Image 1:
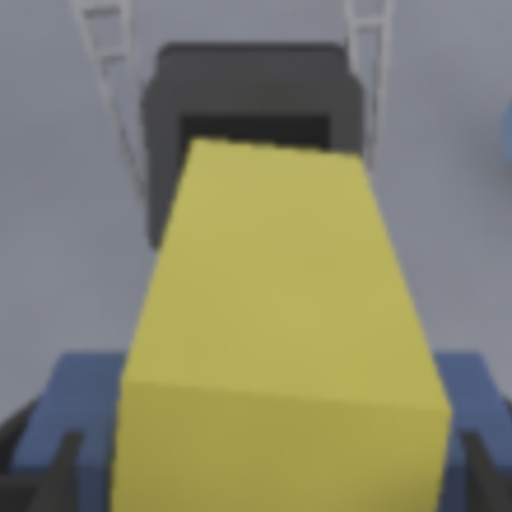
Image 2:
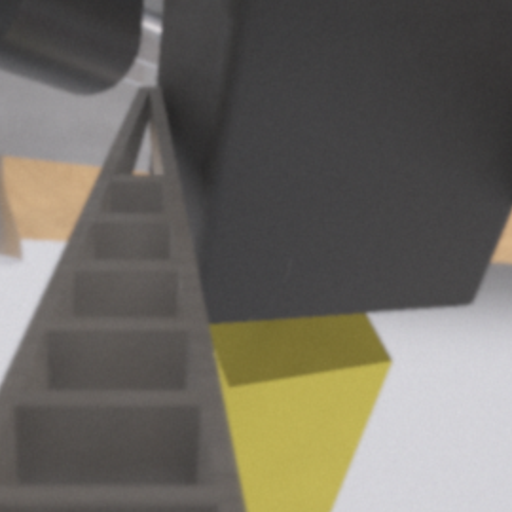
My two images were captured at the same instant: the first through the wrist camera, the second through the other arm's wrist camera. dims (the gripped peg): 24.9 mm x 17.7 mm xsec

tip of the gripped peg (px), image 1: (270, 204)
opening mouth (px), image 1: (255, 167)
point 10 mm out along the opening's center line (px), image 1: (255, 181)
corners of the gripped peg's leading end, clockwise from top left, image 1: (194, 139), (359, 156), (344, 268), (183, 252)
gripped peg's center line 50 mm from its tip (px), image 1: (272, 322)
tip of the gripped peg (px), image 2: (289, 324)
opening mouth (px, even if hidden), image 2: (301, 228)
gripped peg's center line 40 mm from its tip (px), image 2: (248, 470)
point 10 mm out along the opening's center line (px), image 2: (289, 279)
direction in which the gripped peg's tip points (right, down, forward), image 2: [0.05, -0.77, -0.64]
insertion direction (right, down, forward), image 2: [0.03, -0.78, -0.63]
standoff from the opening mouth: 21.4 mm
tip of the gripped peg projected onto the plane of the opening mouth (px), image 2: (314, 221)
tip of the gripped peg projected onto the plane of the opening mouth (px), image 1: (267, 174)

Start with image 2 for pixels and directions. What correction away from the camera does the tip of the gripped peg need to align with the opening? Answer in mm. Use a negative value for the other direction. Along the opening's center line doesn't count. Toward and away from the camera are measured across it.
-1.9

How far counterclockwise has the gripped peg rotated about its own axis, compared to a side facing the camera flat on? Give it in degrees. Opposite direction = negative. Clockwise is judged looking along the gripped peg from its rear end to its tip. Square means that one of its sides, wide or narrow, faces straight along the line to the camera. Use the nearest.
-33

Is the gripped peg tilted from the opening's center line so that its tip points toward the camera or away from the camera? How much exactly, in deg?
0 degrees

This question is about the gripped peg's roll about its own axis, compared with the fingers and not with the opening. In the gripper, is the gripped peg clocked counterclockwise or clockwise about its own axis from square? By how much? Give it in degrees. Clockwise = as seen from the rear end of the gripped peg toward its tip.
clockwise, 6 degrees

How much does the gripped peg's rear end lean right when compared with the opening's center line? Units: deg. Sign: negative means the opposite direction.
-1

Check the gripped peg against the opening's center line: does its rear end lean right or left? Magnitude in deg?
left, 1 degree

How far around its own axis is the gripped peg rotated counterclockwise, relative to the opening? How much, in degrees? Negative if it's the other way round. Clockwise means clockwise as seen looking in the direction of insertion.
-6
